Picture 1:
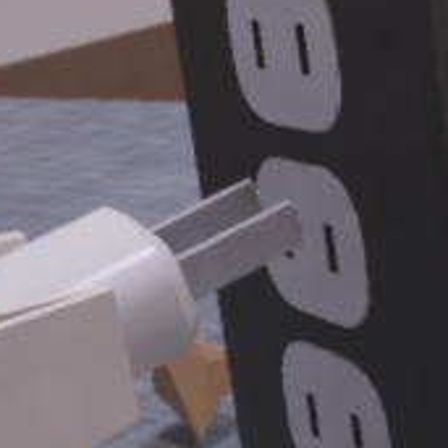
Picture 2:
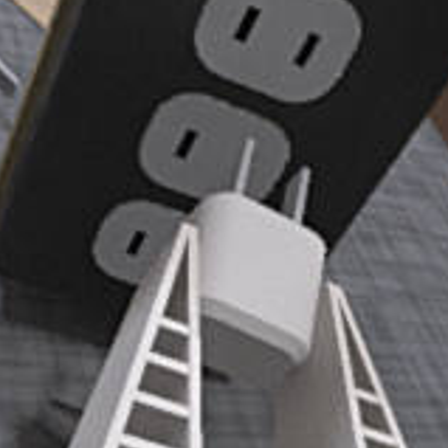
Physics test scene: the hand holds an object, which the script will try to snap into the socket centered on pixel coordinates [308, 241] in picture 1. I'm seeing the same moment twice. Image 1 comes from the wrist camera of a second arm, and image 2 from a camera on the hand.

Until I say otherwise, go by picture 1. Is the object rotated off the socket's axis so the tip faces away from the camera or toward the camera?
toward
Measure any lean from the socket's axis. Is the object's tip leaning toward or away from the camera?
It's leaning toward the camera.
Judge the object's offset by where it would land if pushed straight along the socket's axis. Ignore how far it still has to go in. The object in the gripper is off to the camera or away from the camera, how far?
To the camera, 10.7 mm.
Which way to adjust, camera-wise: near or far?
Far.
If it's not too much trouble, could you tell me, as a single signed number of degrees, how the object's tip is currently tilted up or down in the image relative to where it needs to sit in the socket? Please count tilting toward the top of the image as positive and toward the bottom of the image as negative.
+11°
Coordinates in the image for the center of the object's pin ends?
[278, 209]
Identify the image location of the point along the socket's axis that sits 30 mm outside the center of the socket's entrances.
[124, 296]
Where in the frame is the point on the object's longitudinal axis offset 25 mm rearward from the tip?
[119, 290]
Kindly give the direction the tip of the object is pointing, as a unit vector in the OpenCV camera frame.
[0.85, -0.43, 0.30]
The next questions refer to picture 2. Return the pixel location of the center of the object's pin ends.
[271, 162]
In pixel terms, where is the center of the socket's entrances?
[214, 154]
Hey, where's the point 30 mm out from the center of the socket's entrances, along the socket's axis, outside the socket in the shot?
[215, 247]
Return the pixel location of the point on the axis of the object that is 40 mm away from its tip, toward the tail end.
[237, 322]
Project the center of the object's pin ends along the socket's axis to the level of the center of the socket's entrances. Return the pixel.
[269, 137]
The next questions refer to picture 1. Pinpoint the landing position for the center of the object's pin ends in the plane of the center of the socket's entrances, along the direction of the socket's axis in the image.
[331, 194]
